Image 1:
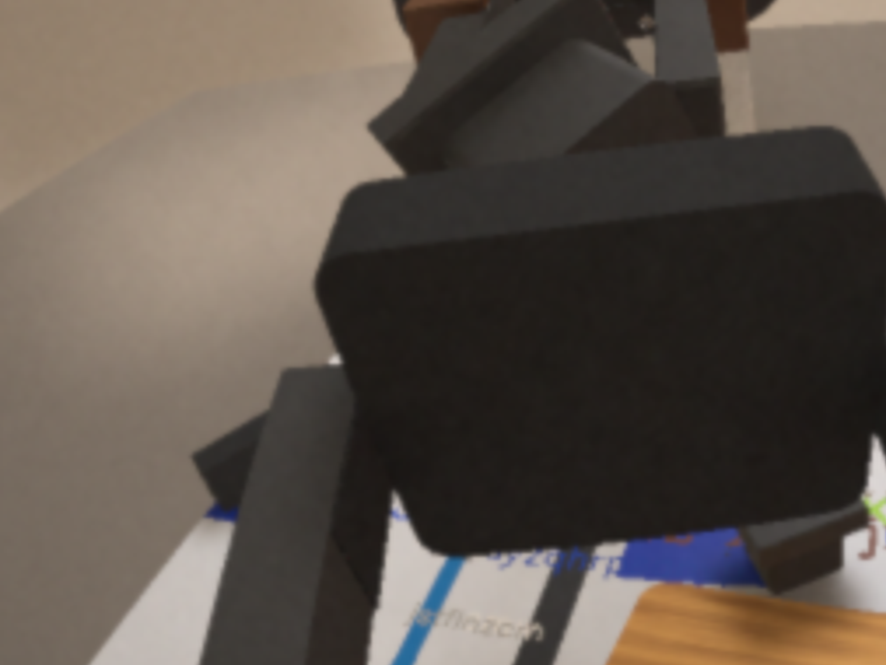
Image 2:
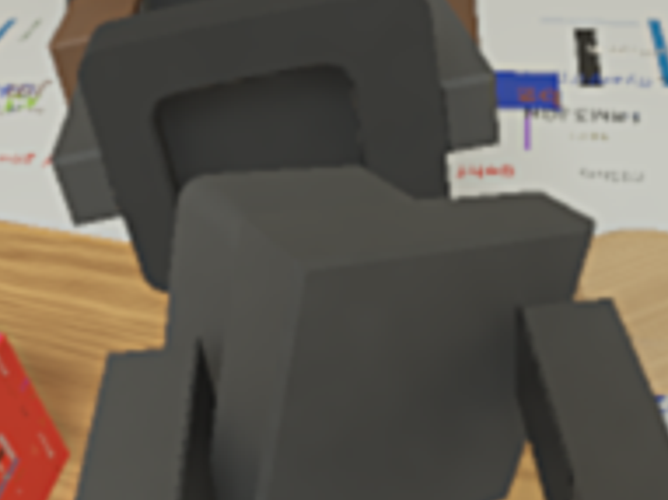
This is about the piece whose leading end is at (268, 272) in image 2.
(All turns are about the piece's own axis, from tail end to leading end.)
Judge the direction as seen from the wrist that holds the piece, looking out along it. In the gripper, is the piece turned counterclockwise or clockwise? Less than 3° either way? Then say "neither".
clockwise
